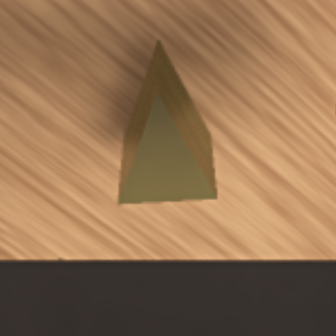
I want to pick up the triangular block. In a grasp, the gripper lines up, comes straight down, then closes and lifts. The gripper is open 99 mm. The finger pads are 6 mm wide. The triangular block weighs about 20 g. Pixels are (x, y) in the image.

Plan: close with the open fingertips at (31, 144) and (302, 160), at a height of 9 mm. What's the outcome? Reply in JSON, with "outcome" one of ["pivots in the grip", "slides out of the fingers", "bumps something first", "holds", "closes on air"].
{"outcome": "holds"}
